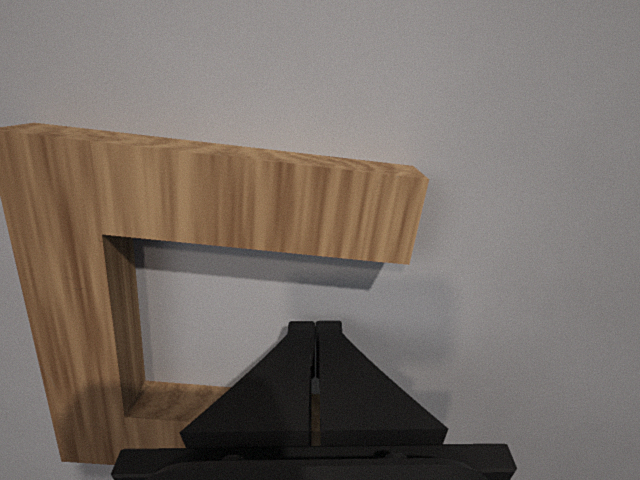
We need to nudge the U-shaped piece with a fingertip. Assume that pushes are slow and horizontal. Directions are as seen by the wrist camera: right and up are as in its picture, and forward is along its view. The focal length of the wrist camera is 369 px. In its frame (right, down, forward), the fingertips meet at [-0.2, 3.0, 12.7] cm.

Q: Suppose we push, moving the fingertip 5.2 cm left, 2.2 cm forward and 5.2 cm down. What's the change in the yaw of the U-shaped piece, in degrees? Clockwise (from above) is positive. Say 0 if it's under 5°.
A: 21

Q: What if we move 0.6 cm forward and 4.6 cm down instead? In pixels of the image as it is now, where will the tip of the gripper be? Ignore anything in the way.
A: [315, 449]
